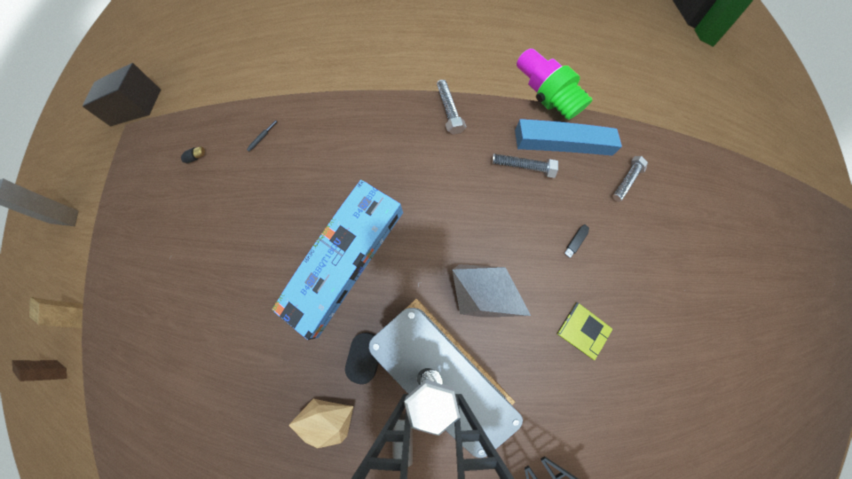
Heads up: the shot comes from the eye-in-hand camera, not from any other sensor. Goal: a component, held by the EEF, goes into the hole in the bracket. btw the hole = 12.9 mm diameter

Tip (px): [431, 379]
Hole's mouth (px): [427, 378]
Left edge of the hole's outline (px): [416, 378]
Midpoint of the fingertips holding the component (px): [432, 397]
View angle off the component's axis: 9.9°
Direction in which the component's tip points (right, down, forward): [0.01, 0.27, 0.96]
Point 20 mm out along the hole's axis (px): [427, 386]
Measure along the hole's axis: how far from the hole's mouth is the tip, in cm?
Can't tell exactly when looking along the axis: about 0.00 to 1.70 cm. A side view would help.
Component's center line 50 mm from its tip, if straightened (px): [431, 404]
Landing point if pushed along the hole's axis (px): [431, 378]
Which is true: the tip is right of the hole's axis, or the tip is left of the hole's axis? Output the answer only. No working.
Right
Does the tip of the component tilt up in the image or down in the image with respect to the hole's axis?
Down
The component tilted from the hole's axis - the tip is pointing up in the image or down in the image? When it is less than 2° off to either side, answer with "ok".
Down
